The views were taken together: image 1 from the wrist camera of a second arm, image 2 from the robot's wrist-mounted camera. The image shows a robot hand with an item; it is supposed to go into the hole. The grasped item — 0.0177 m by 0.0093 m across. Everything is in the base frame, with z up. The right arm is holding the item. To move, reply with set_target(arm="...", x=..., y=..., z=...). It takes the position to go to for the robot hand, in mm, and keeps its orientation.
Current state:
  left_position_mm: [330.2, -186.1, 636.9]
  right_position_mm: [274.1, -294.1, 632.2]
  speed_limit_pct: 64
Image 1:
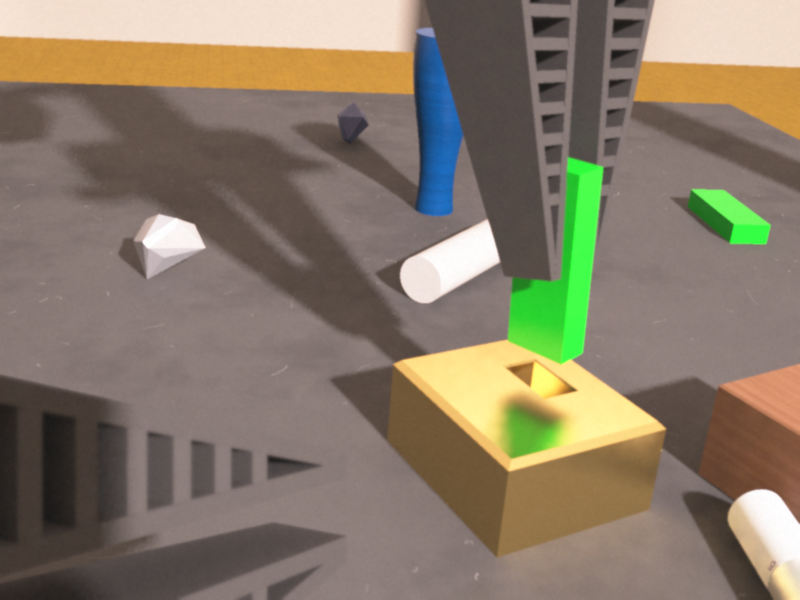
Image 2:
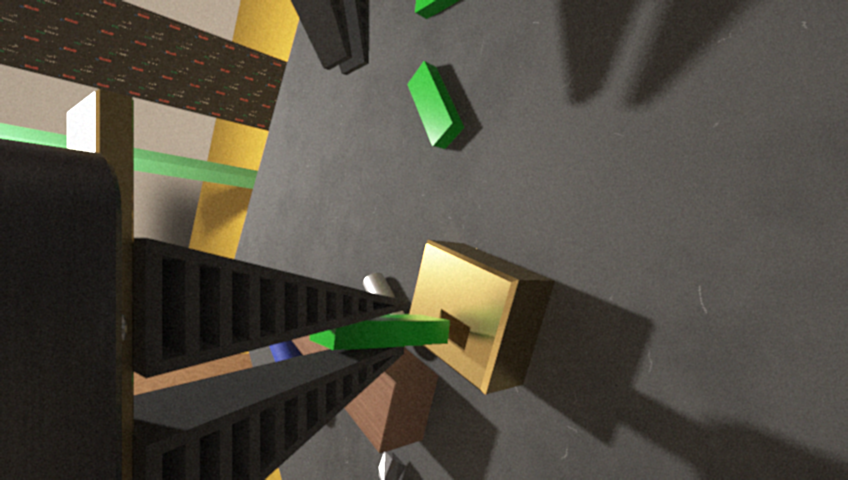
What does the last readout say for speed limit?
64%

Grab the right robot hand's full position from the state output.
[274.1, -294.1, 632.2]
